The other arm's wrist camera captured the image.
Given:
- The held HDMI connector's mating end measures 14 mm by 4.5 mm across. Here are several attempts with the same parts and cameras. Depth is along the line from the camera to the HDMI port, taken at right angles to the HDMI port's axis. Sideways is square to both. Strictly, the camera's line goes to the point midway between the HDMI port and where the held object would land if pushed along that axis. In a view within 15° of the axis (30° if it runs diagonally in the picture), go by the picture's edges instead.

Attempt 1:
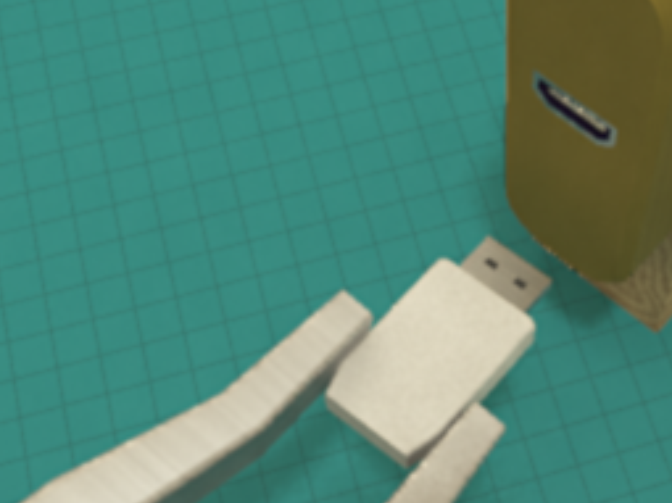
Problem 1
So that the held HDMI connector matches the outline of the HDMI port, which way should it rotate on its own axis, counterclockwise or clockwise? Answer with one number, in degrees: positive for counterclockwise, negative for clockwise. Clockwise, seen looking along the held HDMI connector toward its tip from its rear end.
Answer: -1
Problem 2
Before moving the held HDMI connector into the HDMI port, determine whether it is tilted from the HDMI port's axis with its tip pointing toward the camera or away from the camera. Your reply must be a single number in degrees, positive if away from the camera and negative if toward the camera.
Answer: +5
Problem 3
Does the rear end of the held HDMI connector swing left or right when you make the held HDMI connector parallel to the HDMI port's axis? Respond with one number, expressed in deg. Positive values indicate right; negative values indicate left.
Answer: -1
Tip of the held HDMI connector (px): x=520, y=263
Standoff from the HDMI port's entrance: 0.014 m

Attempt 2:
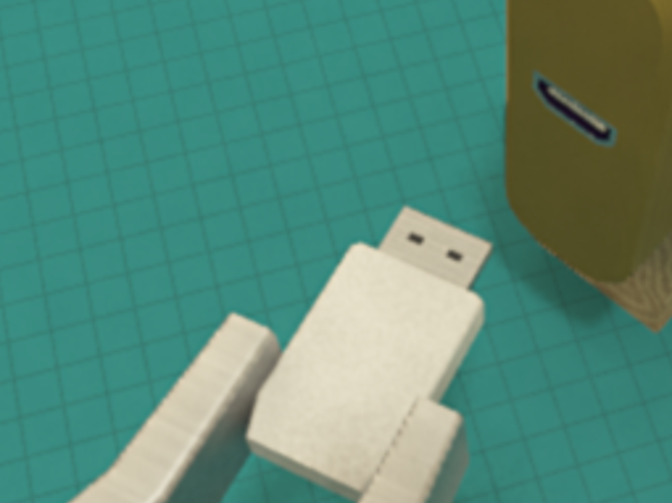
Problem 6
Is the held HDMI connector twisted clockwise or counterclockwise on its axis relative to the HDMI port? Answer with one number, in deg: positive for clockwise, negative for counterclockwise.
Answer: 0
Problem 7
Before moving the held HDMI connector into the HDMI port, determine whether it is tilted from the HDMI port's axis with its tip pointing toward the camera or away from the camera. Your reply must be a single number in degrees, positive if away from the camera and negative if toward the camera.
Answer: +8
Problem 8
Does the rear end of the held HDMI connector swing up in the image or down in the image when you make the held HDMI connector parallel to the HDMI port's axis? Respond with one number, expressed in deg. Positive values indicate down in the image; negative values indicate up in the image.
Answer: -13
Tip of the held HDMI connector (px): x=449, y=232
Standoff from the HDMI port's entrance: 0.030 m

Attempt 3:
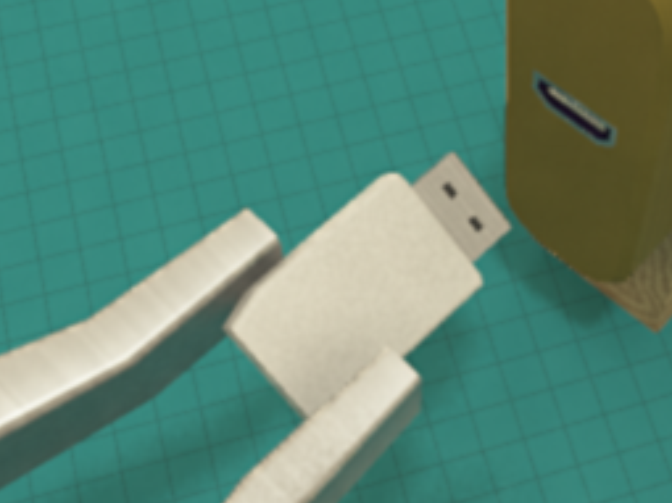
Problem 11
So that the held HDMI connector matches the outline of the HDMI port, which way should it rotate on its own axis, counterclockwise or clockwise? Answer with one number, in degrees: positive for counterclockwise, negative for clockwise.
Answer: +33
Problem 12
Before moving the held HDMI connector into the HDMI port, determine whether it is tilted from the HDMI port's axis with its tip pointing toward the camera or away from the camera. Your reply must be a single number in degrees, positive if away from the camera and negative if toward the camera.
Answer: -1
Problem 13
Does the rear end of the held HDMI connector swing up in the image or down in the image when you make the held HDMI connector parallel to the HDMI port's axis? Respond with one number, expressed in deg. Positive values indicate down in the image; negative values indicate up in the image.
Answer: +3
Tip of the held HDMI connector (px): x=477, y=190
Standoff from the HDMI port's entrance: 0.023 m

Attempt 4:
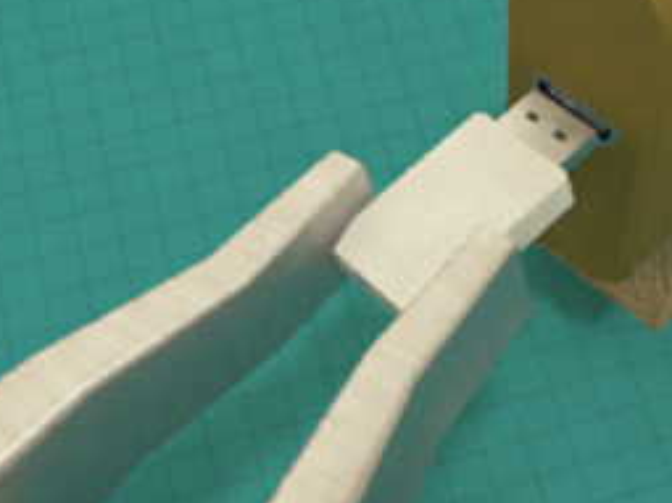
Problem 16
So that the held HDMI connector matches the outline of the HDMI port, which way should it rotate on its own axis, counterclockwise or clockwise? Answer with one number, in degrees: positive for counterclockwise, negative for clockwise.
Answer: -14
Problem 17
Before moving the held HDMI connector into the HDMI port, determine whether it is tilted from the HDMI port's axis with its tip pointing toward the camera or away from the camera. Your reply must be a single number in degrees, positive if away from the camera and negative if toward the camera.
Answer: -6
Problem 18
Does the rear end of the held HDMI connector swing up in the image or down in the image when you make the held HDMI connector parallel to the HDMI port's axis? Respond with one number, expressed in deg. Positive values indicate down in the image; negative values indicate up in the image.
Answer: +3
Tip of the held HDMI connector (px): x=568, y=118
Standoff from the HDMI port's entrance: 0.003 m

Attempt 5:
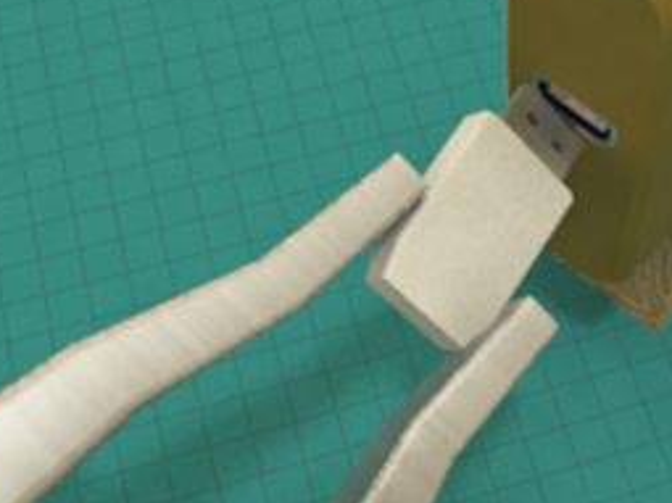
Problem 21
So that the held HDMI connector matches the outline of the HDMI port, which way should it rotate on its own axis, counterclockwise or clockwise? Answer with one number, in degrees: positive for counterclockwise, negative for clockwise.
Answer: +40
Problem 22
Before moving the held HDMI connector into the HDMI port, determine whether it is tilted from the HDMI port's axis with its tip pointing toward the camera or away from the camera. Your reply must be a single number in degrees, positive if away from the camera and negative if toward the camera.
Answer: +4
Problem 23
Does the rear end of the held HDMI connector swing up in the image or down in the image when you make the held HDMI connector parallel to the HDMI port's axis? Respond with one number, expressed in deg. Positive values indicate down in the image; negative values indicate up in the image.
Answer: -10
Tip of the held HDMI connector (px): x=549, y=115
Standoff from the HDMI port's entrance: 0.001 m
